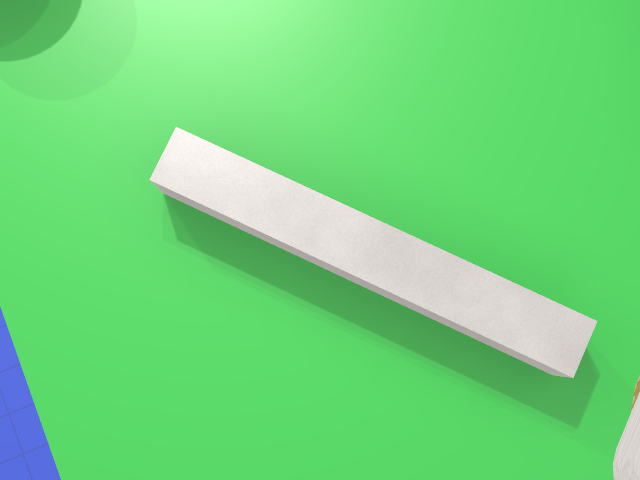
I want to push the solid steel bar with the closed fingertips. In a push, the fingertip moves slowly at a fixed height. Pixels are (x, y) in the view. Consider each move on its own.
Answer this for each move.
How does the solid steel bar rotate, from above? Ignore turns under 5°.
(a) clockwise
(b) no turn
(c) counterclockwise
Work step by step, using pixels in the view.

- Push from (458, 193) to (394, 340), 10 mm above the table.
Center of mass: (368, 253)
Looking along the push, its line passes 25 mm left of the center of mass.
Pushing on the left turns it clockwise.
Answer: a

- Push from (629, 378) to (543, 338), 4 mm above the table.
Center of mass: (368, 253)
The line of the push goes through the center of mass.
That leaves almost no lever to turn it.
Answer: b
